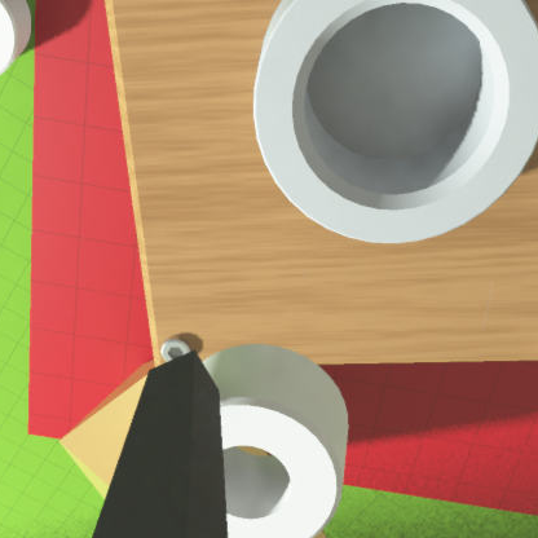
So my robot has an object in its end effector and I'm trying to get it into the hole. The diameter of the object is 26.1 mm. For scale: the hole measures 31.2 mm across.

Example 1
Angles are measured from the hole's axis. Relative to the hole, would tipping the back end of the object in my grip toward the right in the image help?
Yes
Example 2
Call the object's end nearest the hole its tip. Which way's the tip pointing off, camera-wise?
Away from the camera.
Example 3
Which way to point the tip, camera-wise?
Toward the camera.
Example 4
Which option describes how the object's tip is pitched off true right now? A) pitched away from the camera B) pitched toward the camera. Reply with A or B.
A
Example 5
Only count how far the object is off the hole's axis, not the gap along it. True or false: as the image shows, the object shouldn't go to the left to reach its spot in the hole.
True
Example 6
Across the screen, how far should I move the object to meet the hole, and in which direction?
22.1 mm to the right
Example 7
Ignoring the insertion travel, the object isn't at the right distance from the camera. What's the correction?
Bring it closer to the camera.
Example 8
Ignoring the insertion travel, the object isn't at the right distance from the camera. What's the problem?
It's too far from the camera.
